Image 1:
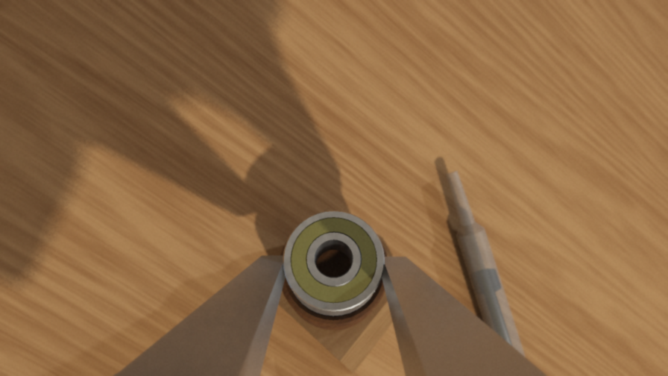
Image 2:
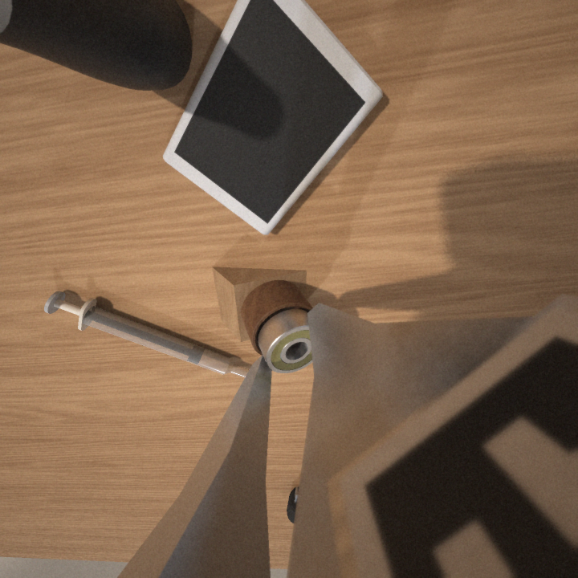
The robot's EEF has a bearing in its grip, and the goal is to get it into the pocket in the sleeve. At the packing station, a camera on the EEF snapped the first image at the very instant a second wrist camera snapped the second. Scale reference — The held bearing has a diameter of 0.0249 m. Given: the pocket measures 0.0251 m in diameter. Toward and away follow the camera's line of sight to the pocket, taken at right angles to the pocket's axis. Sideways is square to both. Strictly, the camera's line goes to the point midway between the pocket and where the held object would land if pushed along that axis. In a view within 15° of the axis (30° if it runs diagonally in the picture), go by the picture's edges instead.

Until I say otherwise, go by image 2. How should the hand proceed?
It's lined up and straight, so guide it straight in.
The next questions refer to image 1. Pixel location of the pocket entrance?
(333, 267)
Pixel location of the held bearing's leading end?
(333, 267)
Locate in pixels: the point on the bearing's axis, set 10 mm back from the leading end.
(333, 258)
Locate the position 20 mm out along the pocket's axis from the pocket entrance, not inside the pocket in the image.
(333, 249)
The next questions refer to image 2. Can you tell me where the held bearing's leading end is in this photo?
(287, 333)
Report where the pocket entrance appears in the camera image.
(286, 332)
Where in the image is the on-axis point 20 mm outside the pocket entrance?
(306, 369)
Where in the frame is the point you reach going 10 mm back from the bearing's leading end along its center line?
(296, 350)
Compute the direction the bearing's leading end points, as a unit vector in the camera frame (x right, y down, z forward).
[-0.37, -0.54, 0.75]
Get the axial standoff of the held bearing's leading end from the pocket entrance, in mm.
0.5 mm
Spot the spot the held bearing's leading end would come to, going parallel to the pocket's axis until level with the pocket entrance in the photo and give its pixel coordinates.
(286, 332)
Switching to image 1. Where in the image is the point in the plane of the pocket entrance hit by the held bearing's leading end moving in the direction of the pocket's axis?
(333, 267)
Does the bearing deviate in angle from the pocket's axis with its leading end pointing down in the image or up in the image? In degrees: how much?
0°
